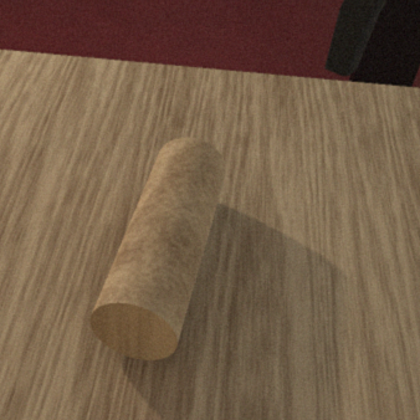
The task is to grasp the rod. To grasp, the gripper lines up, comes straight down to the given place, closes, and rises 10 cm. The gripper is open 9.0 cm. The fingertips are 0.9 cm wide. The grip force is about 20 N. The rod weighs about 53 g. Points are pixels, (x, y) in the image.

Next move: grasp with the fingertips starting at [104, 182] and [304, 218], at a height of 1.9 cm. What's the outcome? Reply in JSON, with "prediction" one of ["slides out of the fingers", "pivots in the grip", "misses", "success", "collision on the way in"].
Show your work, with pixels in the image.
Way in: clear.
The fingers overlap it by 1.5 cm from their tips.
Width at the pads: 3.4 cm
Once gripped, the pads press on it about 10° from head-on.
Weight: about 53 g
Center of mass: [165, 238], 2.6 cm horizontally from the middle of where it's gripped
The pads can hold that.
Answer: {"prediction": "success"}
